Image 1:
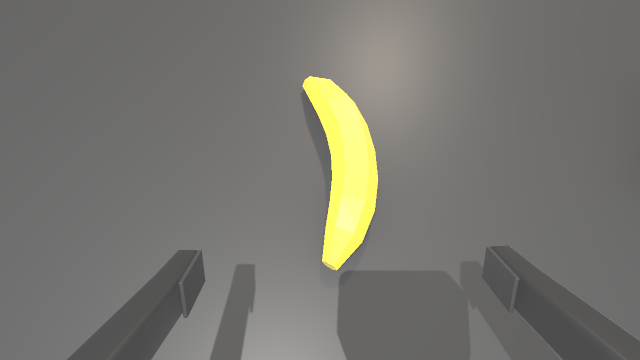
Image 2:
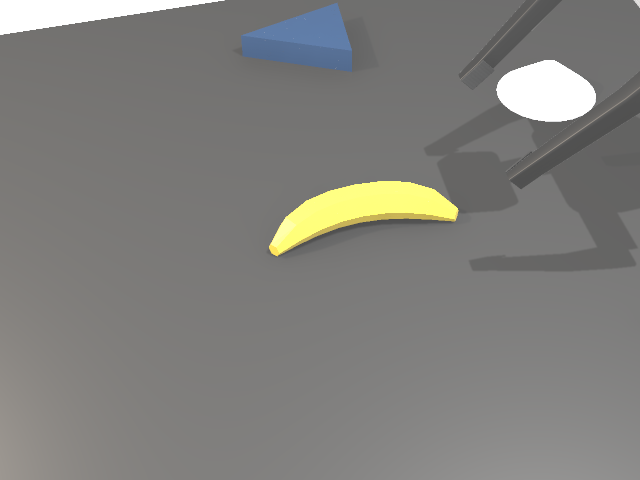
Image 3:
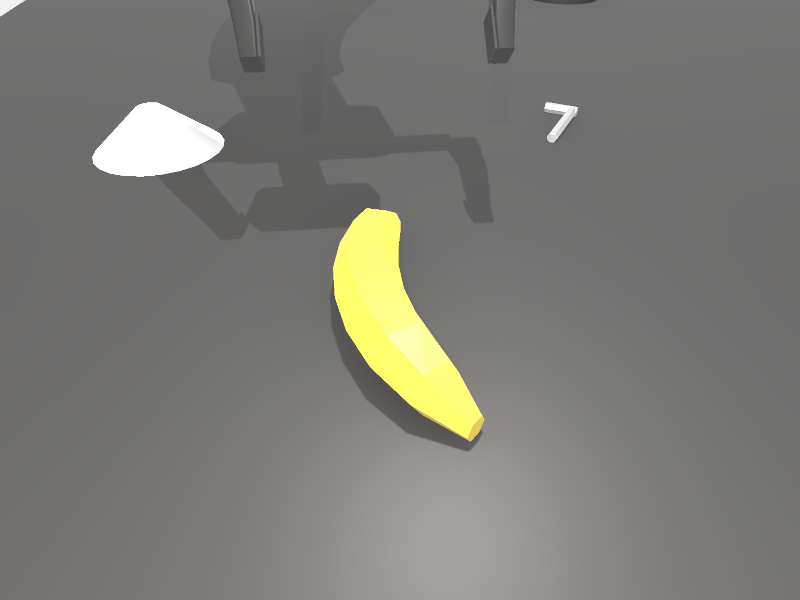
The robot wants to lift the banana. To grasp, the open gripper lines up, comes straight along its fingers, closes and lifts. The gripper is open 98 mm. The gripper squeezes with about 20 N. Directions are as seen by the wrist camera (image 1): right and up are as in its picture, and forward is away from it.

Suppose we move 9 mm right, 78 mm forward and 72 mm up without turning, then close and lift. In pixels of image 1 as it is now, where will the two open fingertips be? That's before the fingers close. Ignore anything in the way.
(263, 103) and (438, 102)

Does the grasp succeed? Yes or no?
No

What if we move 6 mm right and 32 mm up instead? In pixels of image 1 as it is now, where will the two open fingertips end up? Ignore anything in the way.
(220, 172) and (500, 169)

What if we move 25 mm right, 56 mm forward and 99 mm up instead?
(288, 41) and (483, 40)
